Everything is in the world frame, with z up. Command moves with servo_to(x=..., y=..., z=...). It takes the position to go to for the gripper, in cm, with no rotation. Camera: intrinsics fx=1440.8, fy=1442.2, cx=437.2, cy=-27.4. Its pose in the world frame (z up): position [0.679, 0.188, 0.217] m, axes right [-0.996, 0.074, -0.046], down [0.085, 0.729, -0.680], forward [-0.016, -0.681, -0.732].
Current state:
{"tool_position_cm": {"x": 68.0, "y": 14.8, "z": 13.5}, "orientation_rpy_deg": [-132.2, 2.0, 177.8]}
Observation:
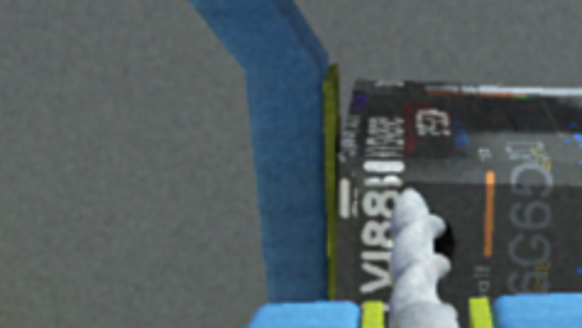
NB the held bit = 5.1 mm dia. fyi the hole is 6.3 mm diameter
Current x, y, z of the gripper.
{"x": 68.0, "y": 14.8, "z": 13.5}
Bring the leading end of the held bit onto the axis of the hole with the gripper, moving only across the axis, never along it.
servo_to(x=68.0, y=15.1, z=13.2)
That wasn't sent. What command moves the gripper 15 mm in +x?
servo_to(x=69.5, y=14.8, z=13.5)
